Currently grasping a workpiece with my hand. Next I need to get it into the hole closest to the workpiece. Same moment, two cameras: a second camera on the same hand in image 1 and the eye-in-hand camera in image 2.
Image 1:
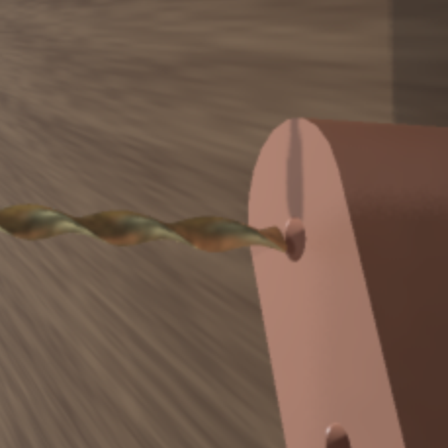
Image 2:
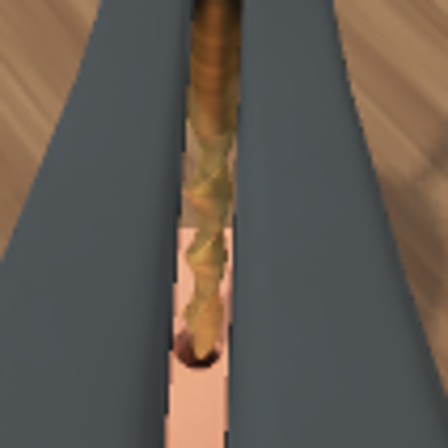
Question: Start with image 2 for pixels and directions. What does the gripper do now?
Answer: It's lined up and straight, so guide it straight in.
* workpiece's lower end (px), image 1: (279, 239)
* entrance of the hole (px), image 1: (294, 239)
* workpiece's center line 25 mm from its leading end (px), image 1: (14, 221)
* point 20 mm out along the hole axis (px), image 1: (82, 224)
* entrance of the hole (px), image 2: (198, 345)
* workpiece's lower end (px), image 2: (200, 339)
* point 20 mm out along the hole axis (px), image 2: (205, 210)
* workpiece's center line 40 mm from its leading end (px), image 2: (216, 26)
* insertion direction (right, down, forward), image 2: [-0.02, 0.74, 0.68]
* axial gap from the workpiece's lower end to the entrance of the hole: 1.5 mm
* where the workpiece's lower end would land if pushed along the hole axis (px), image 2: (200, 348)
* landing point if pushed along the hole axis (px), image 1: (295, 240)

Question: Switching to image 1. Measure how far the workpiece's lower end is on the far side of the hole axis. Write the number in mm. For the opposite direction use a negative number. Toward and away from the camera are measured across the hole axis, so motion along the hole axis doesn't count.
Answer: -0.3
